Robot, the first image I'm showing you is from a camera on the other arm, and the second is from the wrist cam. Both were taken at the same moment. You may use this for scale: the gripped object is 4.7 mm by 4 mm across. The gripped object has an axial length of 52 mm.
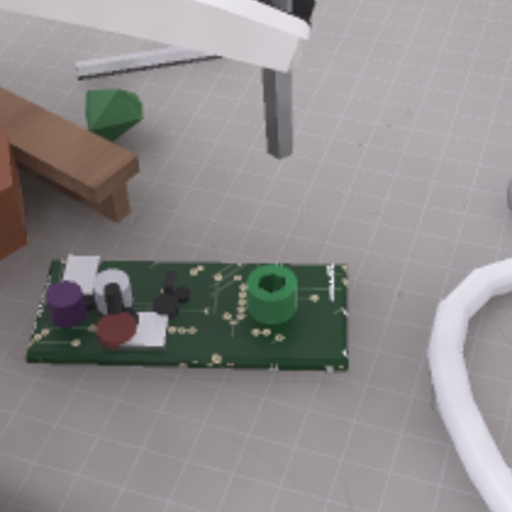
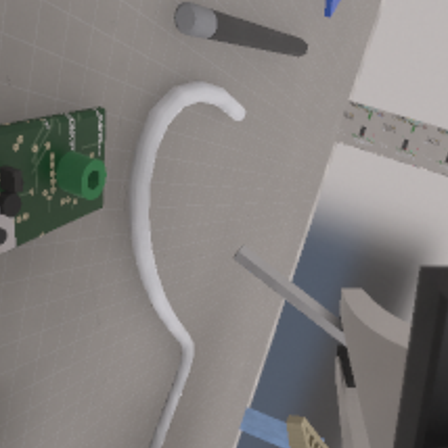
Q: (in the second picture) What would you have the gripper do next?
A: Tilt the gripped object's back end 18 deg toward the top of the picture and 9 deg to the near side, pivoting on its leading end. Twist it 3 deg counterclockwise, as seen from its back end. Shift the gripped object 4.3 mm toward the top of the picture and 4.7 mm to the near side. Then slide it straight in.
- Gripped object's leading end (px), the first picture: (280, 148)
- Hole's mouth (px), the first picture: (271, 282)
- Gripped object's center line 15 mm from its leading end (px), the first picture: (278, 95)
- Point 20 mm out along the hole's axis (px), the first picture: (269, 204)
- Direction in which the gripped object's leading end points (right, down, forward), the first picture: [0.07, 0.40, 0.91]
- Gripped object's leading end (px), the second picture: (238, 251)
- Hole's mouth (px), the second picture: (94, 180)
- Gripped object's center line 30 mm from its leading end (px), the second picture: (338, 330)
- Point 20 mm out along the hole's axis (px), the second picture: (169, 207)
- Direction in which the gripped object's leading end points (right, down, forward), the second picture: [-0.79, -0.61, -0.04]
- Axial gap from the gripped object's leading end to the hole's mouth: 37.4 mm
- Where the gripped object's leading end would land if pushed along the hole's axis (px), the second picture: (99, 201)
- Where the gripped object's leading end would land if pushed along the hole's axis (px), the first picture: (283, 305)
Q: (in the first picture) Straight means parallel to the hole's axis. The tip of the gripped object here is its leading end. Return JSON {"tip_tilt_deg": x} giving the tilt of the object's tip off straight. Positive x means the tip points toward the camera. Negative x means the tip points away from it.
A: {"tip_tilt_deg": -20}
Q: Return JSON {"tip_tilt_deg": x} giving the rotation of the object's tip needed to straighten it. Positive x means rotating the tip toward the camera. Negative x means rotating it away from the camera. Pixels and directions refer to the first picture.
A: {"tip_tilt_deg": 20}
